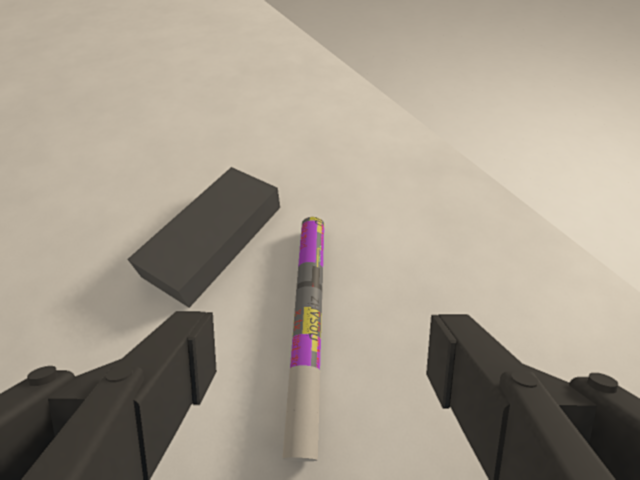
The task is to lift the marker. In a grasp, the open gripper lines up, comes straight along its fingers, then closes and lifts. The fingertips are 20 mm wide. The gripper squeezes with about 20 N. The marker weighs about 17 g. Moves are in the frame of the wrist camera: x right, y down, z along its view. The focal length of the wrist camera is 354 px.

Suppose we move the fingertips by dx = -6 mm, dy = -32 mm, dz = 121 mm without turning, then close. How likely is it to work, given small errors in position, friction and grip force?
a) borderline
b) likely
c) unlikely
a

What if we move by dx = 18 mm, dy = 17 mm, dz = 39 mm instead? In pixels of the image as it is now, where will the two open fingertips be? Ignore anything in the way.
(286, 354) and (441, 356)

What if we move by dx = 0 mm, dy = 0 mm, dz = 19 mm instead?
(230, 326) and (411, 328)

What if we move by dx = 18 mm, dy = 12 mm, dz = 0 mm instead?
(274, 381) and (487, 383)

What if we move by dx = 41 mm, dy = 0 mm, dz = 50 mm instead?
(342, 309) and (486, 311)
